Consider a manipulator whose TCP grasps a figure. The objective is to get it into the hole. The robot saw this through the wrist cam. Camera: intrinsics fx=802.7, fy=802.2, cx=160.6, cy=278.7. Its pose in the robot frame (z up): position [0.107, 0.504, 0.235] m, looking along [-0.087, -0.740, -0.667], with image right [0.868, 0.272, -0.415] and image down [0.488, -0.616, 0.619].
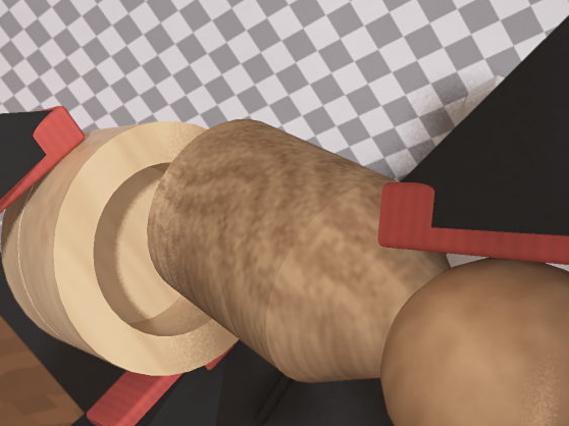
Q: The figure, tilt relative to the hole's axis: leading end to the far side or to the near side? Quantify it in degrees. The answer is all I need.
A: 8 degrees to the near side

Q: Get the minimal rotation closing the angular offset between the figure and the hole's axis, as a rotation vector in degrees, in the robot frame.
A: [-10, -3, 17]

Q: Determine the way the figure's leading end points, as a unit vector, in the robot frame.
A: [-0.74, -0.42, -0.52]

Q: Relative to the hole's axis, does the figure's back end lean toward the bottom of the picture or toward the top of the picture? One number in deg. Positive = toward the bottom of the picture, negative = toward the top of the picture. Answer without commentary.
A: 18

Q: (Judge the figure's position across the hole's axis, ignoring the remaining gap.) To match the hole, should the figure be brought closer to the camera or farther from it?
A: Farther

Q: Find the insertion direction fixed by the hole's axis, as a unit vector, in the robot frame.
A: [-0.55, -0.71, -0.44]

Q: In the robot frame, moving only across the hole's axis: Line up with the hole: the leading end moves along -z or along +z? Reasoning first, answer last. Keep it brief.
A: Move toward the bottom of the picture ≈ 6.5 mm, along [0.39, -0.69, 0.61]
Move to the far side ≈ 1.9 mm, along [0.74, -0.17, -0.65]
z: 6.5 × 0.61 + 1.9 × -0.65 = 2.7 mm
Answer: +z

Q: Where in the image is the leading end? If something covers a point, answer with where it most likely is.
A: (224,209)

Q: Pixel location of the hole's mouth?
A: (172,250)

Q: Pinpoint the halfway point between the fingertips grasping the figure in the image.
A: (405,353)

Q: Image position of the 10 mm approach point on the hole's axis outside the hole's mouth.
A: (208,255)

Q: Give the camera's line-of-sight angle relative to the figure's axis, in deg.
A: 45

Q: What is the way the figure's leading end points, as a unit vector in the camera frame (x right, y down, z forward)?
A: [-0.55, -0.42, 0.72]

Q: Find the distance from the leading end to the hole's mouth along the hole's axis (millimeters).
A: 15.5

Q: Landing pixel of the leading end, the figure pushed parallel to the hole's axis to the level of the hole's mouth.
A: (166,206)
